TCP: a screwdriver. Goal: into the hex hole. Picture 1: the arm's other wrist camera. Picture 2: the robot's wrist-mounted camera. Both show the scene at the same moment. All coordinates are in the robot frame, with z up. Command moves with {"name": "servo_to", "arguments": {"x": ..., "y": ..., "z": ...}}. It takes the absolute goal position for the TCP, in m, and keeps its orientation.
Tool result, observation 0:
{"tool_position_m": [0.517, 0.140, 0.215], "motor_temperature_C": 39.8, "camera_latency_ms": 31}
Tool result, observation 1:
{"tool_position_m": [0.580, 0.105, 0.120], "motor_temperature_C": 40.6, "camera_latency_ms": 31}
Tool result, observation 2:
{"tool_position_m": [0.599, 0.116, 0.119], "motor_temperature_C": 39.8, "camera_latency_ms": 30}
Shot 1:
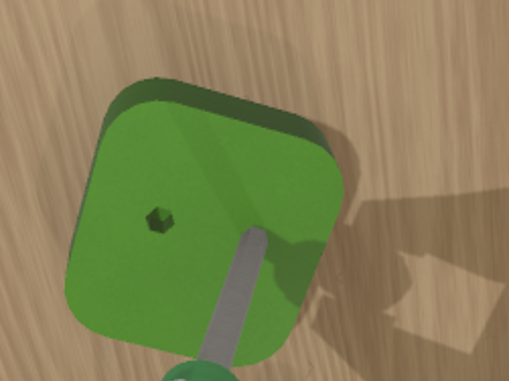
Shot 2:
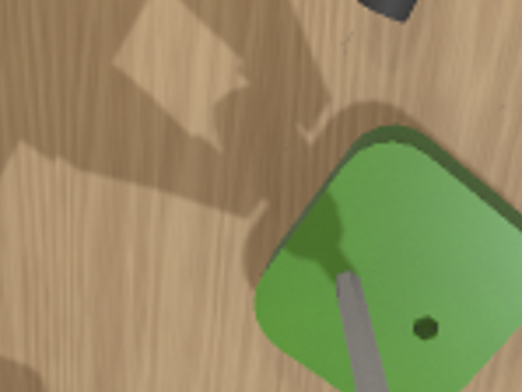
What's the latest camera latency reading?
30 ms
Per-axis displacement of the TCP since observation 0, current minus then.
[0.082, -0.024, -0.096]
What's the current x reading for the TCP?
0.599
